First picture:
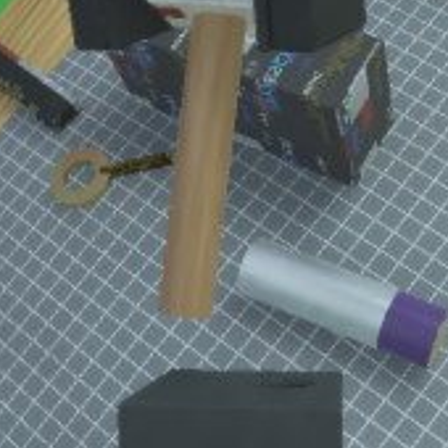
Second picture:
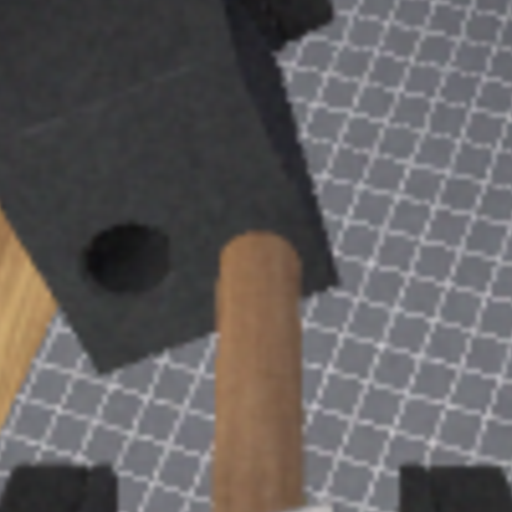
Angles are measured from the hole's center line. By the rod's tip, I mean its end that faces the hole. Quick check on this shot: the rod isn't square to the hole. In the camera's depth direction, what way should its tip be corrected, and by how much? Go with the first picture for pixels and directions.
Toward the camera, 3°
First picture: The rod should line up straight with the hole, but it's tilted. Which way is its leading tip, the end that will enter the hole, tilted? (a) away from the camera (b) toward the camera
a
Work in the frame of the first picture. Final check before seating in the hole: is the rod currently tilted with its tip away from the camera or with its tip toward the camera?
It is tilted with its tip 3° away from the camera.
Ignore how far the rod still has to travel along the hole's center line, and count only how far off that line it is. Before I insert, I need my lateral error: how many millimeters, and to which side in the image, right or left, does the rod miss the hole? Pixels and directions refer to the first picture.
14.1 mm, left
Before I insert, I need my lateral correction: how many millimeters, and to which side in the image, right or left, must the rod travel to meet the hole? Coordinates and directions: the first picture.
14.1 mm, right
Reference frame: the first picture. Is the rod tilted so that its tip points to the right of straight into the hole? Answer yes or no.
no
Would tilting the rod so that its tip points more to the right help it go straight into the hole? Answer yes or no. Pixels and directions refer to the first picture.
yes
